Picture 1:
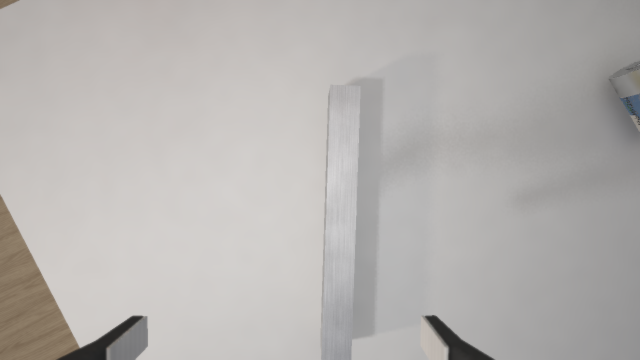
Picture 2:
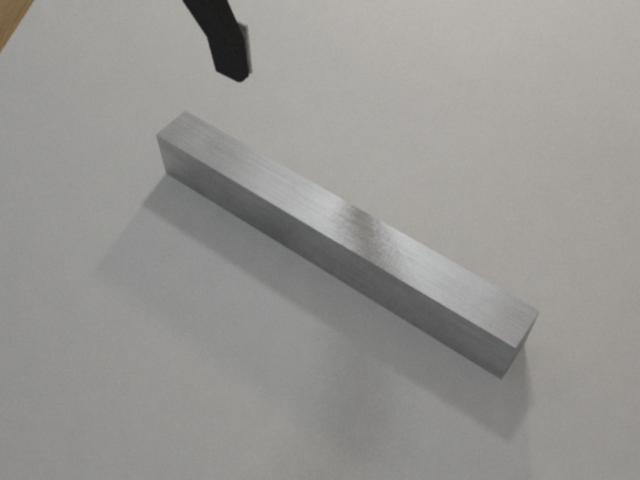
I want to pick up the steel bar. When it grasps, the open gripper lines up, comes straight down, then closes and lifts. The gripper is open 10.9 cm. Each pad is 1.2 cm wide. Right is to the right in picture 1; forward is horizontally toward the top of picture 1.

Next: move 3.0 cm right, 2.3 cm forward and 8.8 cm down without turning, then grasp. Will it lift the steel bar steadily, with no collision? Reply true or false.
false
